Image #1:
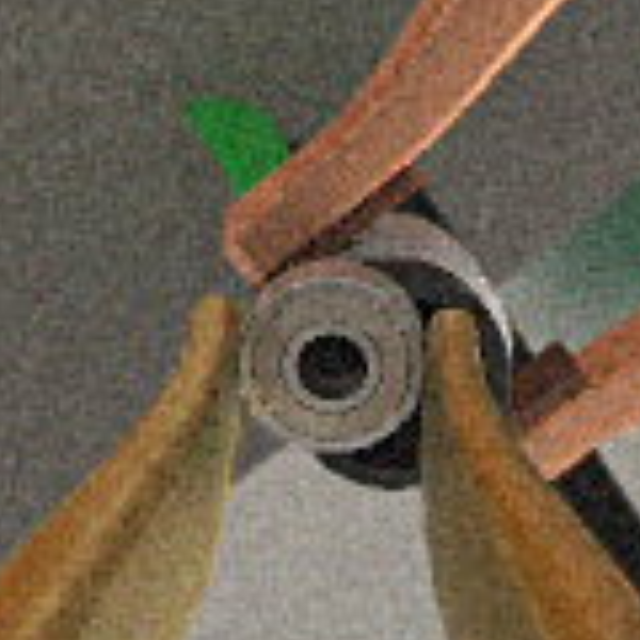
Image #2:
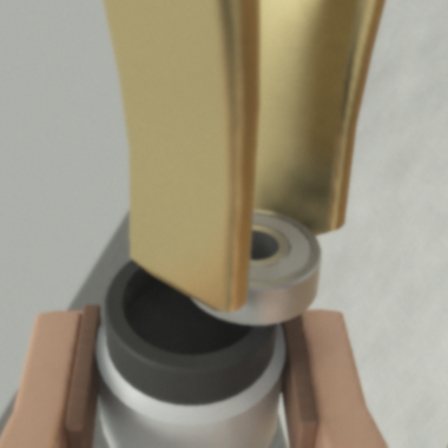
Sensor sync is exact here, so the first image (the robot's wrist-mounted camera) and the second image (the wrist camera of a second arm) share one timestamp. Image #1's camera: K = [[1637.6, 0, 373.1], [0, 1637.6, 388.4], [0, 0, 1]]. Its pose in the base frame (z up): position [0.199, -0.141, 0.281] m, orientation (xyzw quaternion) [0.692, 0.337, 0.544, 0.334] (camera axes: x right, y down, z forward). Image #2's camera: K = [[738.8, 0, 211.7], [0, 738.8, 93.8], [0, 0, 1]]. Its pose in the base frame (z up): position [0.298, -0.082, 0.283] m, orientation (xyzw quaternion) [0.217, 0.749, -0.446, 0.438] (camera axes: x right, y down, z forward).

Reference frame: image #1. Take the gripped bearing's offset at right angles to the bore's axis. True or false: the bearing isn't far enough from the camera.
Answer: True

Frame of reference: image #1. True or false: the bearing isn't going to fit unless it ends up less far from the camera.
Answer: False

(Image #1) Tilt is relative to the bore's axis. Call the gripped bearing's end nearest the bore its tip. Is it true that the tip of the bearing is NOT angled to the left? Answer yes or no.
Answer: yes

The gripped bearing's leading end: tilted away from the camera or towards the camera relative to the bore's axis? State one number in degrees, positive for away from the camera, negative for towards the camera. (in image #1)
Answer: -2.2
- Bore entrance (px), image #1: [399, 385]
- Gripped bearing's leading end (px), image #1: [332, 346]
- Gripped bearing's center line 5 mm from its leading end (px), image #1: [331, 364]
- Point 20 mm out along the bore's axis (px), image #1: [425, 454]
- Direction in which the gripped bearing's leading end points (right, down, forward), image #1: [0.00, -0.39, 0.92]
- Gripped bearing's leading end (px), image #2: [251, 278]
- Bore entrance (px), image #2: [192, 298]
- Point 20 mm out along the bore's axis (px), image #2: [194, 182]
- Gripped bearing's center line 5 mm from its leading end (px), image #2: [253, 249]
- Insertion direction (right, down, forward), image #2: [-0.03, 0.86, 0.51]
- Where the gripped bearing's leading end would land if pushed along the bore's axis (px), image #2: [250, 285]
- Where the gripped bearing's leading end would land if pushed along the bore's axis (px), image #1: [331, 342]
